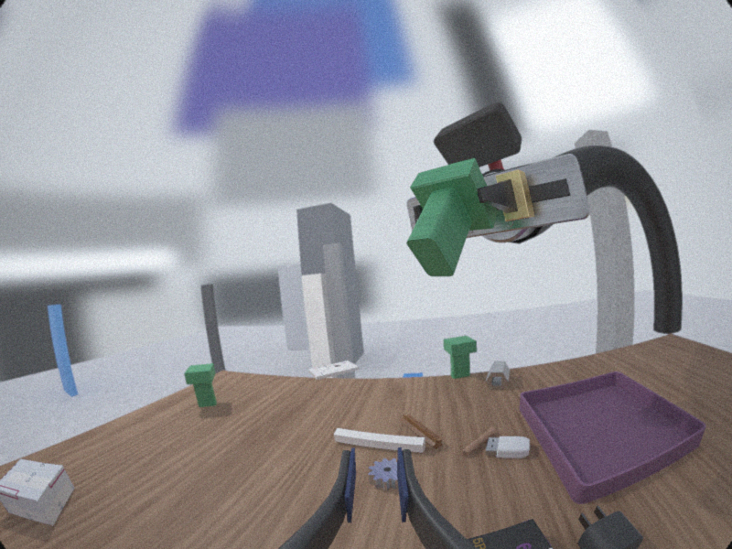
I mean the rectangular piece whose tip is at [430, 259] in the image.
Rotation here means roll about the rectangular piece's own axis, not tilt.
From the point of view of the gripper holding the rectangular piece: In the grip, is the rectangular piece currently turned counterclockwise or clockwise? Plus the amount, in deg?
5° counterclockwise
